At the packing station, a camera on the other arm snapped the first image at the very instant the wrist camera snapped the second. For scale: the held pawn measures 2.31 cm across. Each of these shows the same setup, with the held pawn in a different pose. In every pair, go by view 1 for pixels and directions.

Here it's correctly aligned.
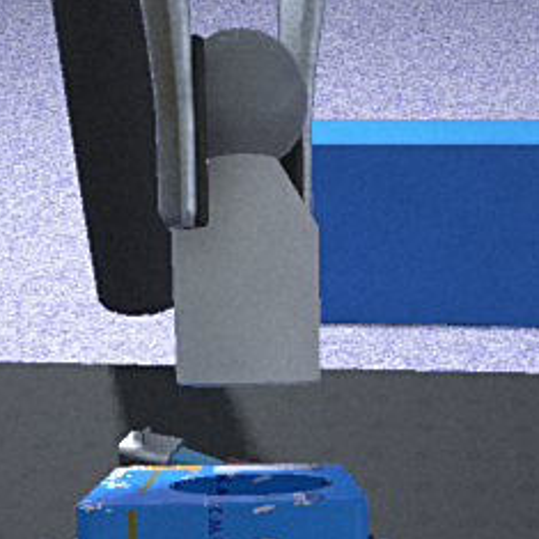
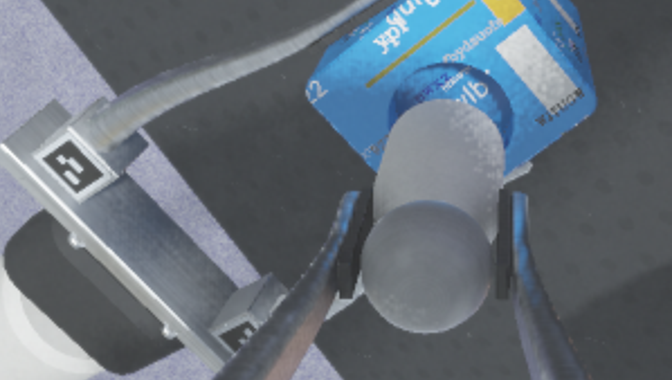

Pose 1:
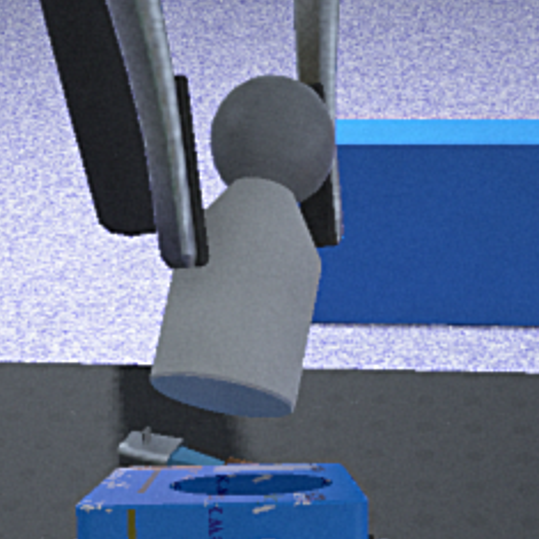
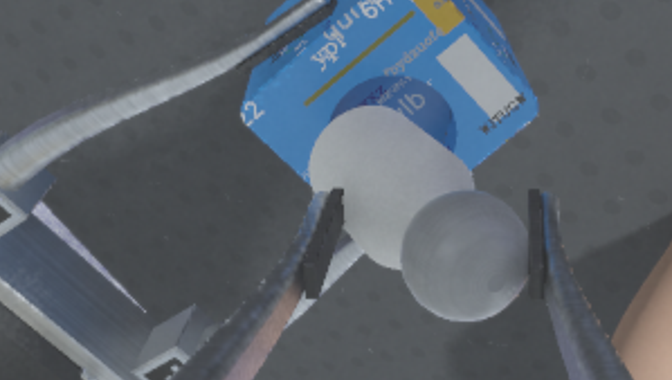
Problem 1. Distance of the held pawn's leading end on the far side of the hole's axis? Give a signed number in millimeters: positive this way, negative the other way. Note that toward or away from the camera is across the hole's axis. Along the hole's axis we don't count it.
-3.9
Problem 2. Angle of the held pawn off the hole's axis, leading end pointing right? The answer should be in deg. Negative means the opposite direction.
-12
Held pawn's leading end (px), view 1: [222, 397]
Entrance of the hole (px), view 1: [251, 483]
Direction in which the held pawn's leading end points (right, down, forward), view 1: [-0.18, 0.97, -0.16]
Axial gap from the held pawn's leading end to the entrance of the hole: 14.2 mm
